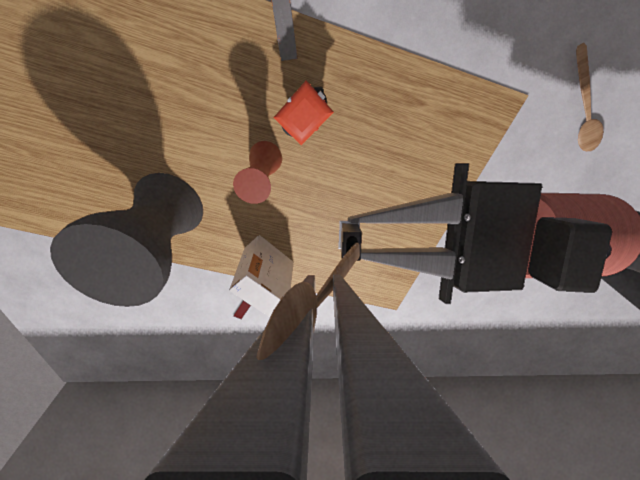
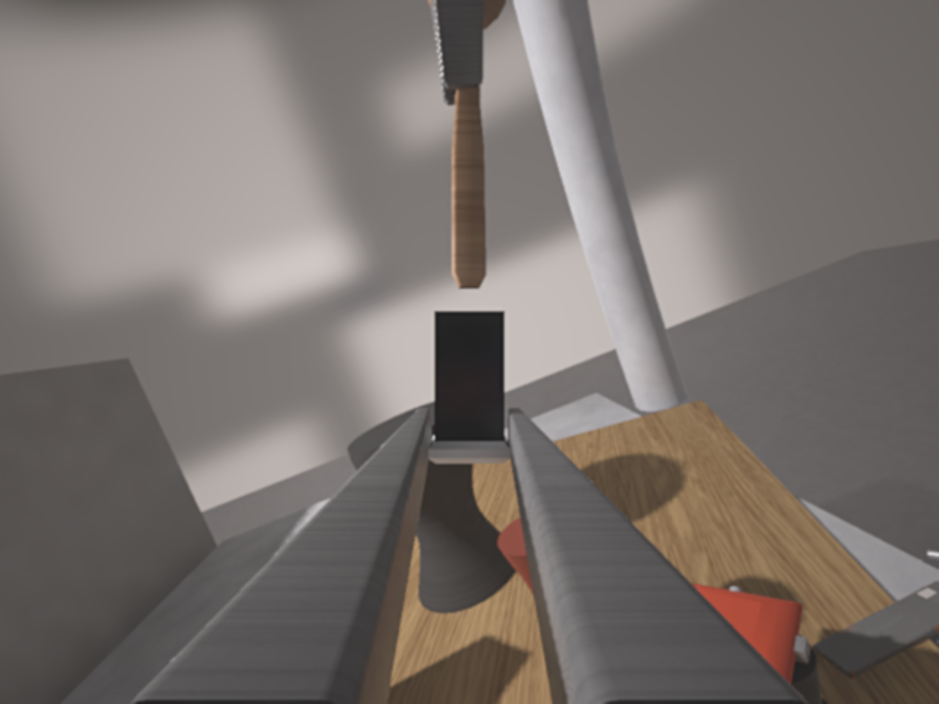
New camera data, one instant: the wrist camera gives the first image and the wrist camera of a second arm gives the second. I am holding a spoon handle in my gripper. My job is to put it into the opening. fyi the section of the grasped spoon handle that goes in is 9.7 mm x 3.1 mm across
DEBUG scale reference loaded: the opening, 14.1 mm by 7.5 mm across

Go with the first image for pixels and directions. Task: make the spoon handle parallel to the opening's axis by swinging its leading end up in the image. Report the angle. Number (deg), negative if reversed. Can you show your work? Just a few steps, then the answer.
Leading end at (358, 249)
50 mm back along its center line: (339, 273)
If it were straight, that would be at (366, 274)
The difference has a component of 0.0 px up in the image
At about 2.03 px/mm, that's 0.0 / 2.03 = 0.0 mm
Its tail end leans asin(0.0 / 50) = 0° that way
=> 0

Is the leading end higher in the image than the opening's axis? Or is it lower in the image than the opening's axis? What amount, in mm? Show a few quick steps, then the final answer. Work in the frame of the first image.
Leading end at (358, 249), opening at (351, 246)
Gap along the axis ≈ 6.5 mm
Pushed straight in, it lands at (357, 246)
Its miss has a component of 0.3 px down in the image
Scale that way ≈ 1.49 px/mm
Offset = 0.3 / 1.49 = 0.2 mm
=> lower, 0.2 mm

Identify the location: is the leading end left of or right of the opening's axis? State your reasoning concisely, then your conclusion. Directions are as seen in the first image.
Leading end at (358, 249), opening at (351, 246)
Gap along the axis ≈ 6.5 mm
Pushed straight in, it lands at (357, 246)
Its miss has a component of 5.6 px right
Scale that way ≈ 1.54 px/mm
Offset = 5.6 / 1.54 = 3.6 mm
=> right

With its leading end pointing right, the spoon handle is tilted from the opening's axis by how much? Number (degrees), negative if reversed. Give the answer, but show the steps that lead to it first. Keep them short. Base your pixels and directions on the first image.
Leading end at (358, 249)
50 mm back along its center line: (339, 273)
If it were straight, that would be at (366, 274)
The difference has a component of 26.6 px left
At about 2.13 px/mm, that's 26.6 / 2.13 = 12.5 mm
Its tail end leans asin(12.5 / 50) = 14° that way, so its leading end points right
=> 14

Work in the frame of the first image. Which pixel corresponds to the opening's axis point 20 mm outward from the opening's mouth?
(353, 254)

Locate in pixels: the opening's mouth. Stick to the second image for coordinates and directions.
(469, 312)

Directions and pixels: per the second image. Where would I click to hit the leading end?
(469, 287)

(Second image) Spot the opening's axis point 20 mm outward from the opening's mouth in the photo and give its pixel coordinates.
(469, 241)

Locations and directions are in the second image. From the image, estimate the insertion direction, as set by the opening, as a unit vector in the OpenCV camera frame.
[0.00, 1.00, 0.04]

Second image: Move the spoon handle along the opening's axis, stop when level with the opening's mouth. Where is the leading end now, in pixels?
(469, 311)

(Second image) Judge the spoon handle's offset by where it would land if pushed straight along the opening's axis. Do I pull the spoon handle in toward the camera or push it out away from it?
Push it out away from the camera, 3.7 mm.

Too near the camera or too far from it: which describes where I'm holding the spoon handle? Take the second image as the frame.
Too near the camera.
